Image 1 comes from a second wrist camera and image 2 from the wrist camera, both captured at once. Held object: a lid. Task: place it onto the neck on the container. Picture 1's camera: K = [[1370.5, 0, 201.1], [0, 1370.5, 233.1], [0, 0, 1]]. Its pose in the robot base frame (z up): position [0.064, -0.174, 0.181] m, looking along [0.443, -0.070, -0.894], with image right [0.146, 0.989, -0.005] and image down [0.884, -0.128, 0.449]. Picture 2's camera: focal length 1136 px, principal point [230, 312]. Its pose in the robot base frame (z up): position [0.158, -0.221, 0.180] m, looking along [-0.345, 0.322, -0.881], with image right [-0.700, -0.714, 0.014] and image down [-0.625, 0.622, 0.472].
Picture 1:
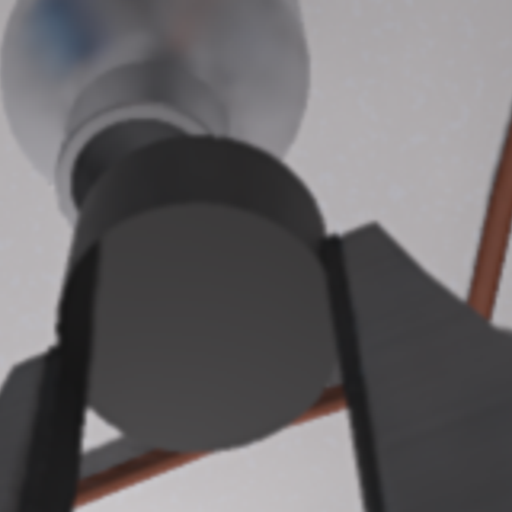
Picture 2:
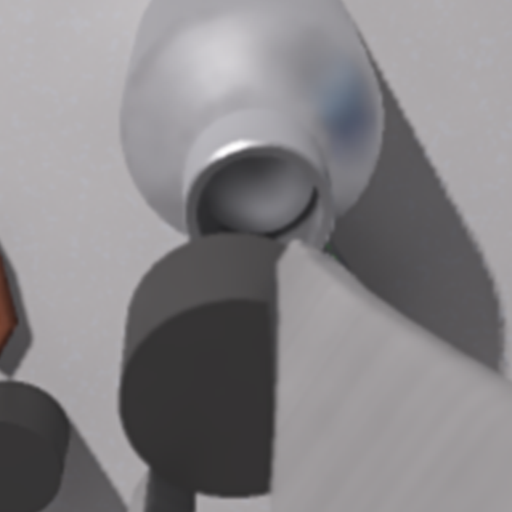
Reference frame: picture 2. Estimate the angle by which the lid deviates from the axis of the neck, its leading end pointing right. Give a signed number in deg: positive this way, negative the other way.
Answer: -1
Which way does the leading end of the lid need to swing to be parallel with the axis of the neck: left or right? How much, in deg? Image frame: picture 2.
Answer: 1° right
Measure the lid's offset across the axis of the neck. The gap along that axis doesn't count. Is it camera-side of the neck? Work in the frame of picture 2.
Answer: No.
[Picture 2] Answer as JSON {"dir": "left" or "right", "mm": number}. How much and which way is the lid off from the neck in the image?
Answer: {"dir": "left", "mm": 3.6}
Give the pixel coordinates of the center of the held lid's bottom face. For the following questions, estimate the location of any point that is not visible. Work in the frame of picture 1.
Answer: [200, 252]
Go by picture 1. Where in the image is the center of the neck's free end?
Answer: [143, 186]
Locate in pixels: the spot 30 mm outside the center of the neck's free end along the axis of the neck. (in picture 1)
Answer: [127, 349]
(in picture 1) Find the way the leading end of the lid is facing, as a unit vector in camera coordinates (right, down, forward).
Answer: [0.01, -0.43, 0.90]
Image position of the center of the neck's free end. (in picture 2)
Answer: [259, 215]
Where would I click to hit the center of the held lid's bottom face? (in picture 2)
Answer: [232, 328]
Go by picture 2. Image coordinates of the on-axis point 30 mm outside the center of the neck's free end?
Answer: [270, 347]
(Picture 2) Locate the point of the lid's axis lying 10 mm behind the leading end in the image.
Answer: [235, 381]
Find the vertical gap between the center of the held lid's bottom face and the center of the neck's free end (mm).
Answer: 17.6
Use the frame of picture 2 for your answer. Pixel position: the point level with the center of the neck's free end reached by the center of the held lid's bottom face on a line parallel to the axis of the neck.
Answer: [229, 254]
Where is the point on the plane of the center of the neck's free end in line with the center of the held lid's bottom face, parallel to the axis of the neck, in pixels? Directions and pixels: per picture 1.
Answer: [201, 167]
